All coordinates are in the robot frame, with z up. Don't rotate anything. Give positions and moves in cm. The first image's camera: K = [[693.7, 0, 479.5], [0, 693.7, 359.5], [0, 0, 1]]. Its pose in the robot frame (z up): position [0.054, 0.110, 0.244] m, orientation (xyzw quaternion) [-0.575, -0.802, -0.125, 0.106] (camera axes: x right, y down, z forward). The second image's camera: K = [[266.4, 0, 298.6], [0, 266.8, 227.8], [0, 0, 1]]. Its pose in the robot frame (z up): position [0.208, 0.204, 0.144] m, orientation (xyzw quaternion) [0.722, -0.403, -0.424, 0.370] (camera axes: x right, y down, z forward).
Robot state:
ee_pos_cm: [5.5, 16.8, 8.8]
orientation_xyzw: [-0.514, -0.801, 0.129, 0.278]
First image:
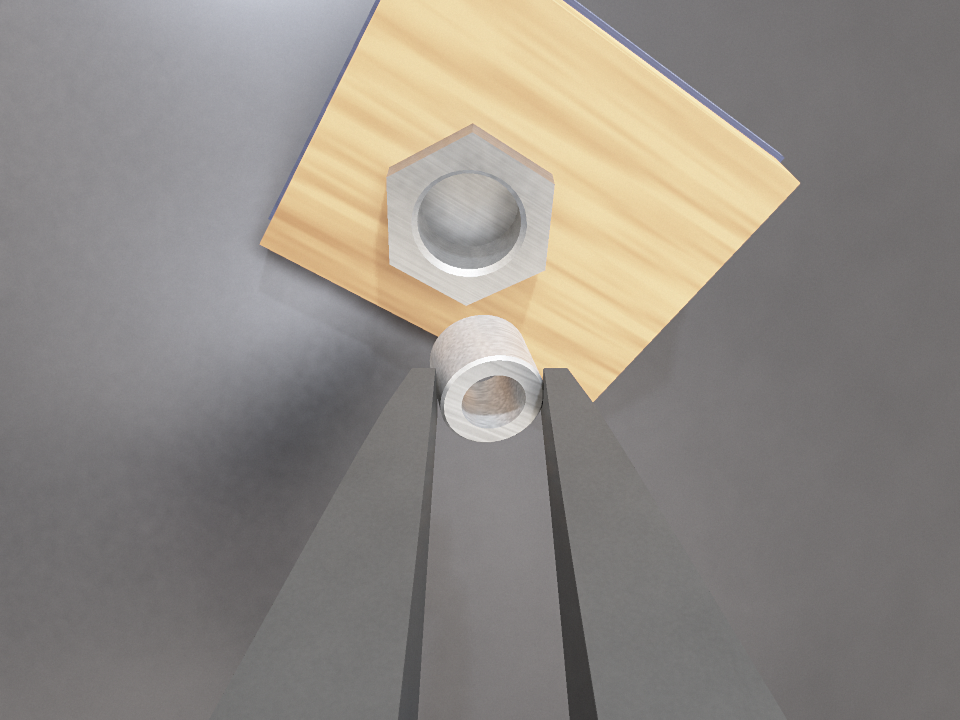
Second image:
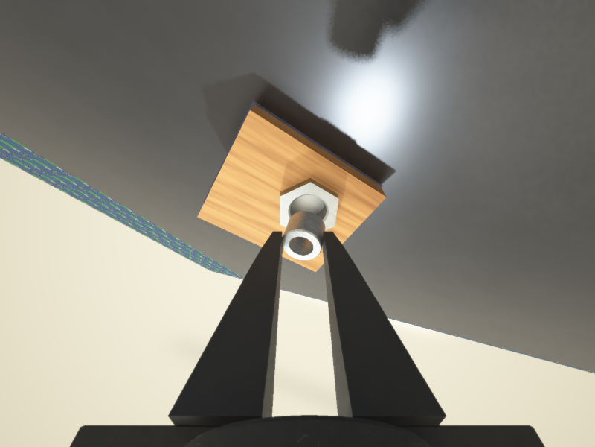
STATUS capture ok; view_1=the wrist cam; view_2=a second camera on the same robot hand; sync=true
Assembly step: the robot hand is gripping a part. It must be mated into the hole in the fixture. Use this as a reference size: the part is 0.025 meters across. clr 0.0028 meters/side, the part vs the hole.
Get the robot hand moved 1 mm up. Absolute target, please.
[5.5, 16.8, 8.9]
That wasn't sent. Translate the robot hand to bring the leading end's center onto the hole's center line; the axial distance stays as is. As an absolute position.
[4.4, 15.8, 9.5]
